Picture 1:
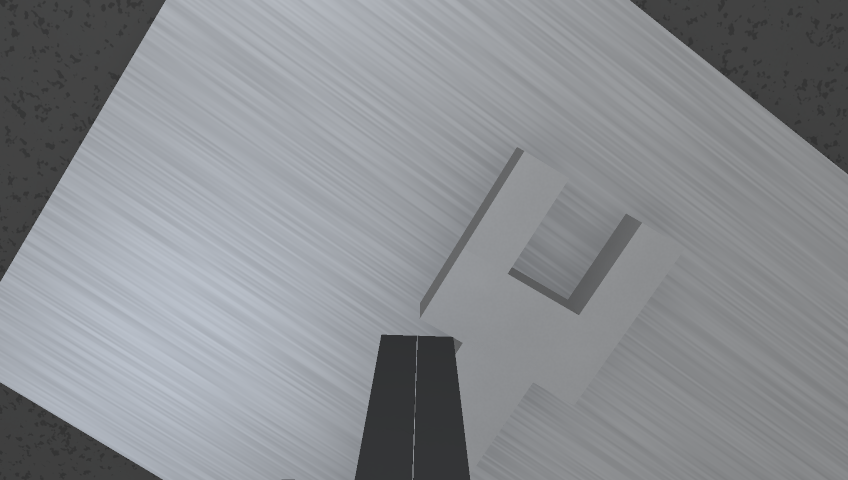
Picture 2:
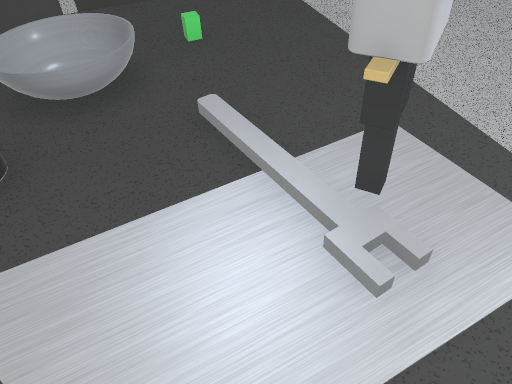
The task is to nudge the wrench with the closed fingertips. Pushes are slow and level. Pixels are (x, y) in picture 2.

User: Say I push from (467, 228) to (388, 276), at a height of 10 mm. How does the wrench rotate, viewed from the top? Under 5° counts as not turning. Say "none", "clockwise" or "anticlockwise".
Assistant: clockwise
